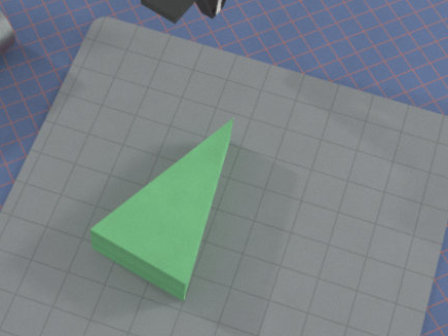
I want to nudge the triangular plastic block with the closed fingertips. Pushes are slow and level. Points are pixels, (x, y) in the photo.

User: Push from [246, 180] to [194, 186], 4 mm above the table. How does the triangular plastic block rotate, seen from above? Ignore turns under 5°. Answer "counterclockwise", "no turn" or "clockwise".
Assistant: counterclockwise
